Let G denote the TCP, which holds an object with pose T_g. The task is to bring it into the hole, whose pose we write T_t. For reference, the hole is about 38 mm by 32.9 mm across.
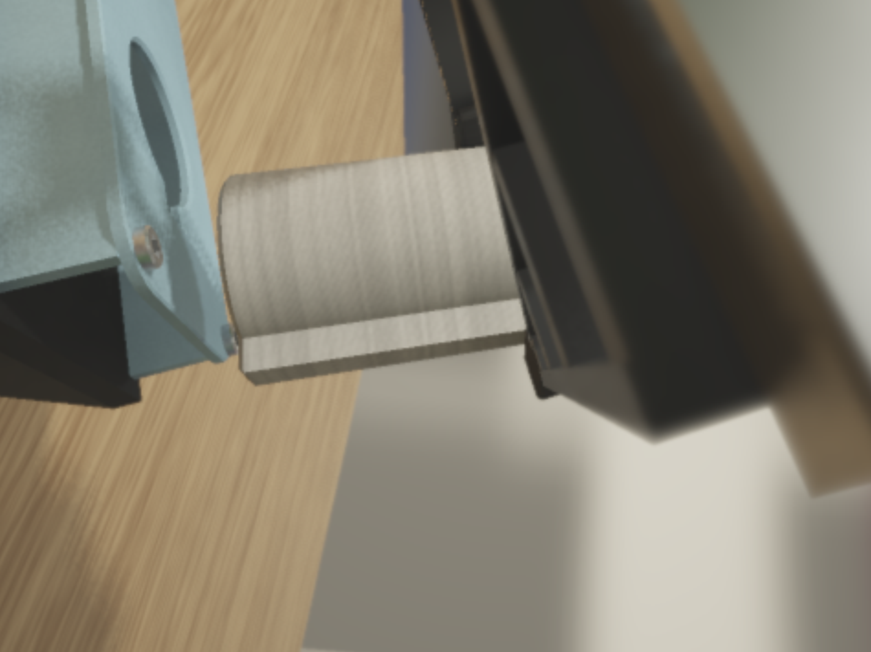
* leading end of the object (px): [240, 265]
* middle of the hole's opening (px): [163, 125]
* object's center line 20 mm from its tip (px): [356, 250]
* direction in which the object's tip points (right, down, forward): [-0.98, 0.13, -0.15]
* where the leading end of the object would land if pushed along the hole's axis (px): [178, 279]
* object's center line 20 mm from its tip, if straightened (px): [354, 238]
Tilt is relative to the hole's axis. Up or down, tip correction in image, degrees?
Down 6°
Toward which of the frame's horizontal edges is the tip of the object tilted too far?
Toward the top edge
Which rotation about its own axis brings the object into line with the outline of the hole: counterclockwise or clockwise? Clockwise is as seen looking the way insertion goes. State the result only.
counterclockwise
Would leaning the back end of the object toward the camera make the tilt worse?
Yes
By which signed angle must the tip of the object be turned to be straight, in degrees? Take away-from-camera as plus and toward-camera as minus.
-4°
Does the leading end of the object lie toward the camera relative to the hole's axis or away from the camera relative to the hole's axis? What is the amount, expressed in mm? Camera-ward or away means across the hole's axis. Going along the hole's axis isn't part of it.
22.9 mm toward
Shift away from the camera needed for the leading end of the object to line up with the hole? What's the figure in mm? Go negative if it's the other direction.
22.9
